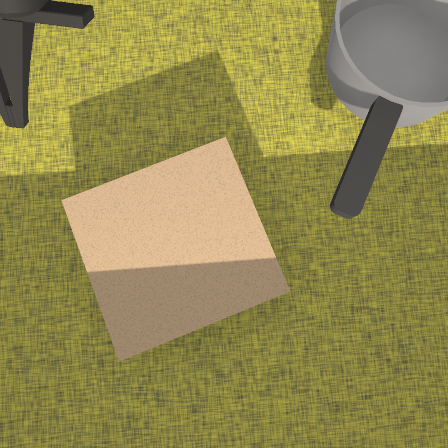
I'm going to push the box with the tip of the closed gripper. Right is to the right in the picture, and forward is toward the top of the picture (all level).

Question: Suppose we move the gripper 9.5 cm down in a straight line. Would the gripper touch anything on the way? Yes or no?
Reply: No
